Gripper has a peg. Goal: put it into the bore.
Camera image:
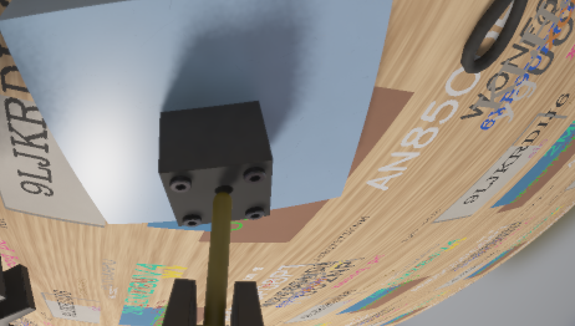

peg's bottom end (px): (223, 193)
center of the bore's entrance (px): (224, 190)
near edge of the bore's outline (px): (223, 185)
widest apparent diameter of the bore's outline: 19 px
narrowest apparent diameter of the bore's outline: 10 px
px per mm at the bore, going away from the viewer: 1.7
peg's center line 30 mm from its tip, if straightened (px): (234, 287)
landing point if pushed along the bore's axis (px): (222, 189)
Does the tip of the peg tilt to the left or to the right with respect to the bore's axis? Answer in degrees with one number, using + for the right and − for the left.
9.1
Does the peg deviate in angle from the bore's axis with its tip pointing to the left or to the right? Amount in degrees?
right, 9.1 deg
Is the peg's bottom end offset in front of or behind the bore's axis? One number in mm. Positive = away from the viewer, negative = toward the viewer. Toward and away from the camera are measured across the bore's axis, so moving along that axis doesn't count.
-0.6
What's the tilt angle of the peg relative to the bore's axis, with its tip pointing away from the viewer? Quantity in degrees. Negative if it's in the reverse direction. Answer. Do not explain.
-4.6
